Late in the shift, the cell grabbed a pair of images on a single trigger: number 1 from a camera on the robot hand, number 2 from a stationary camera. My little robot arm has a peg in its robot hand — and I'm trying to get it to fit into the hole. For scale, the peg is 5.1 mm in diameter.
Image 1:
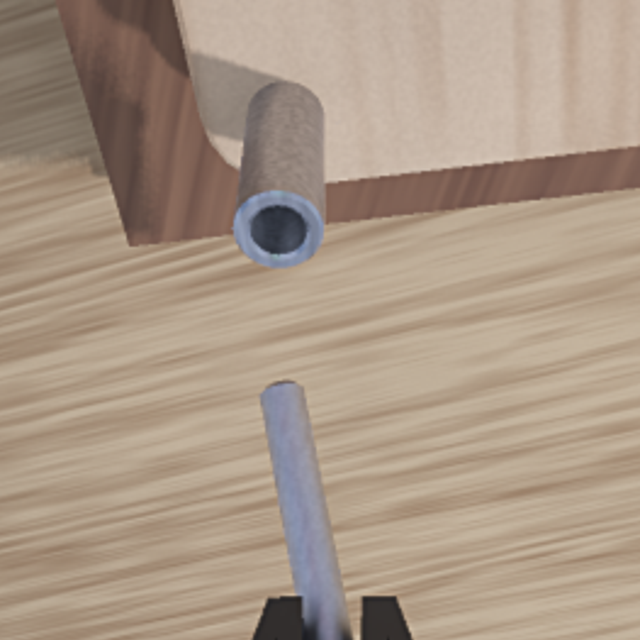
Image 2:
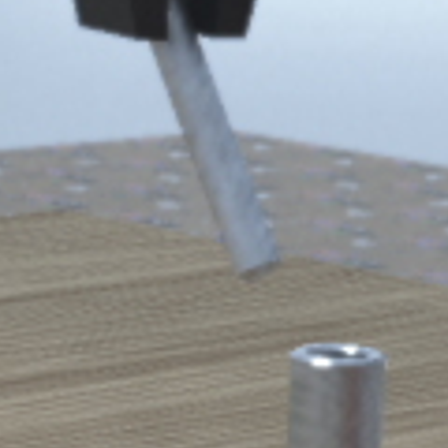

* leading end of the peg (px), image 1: (280, 386)
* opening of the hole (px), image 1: (278, 232)
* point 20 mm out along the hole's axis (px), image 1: (270, 353)
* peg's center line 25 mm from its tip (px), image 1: (322, 609)
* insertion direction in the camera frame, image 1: [-0.01, -0.64, 0.76]
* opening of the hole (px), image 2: (338, 352)
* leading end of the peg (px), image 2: (260, 276)
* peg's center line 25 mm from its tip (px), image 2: (178, 54)
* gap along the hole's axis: 4.8 mm
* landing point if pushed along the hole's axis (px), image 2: (258, 321)
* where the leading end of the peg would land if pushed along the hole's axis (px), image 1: (281, 359)
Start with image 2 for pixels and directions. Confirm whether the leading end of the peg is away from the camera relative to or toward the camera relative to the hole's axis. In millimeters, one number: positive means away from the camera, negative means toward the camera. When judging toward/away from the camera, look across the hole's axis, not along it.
+14.8
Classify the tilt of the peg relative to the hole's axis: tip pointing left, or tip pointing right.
right
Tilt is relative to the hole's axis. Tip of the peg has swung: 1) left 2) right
2
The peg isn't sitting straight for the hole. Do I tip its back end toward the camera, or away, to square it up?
Toward
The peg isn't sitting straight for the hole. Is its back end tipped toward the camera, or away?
Away
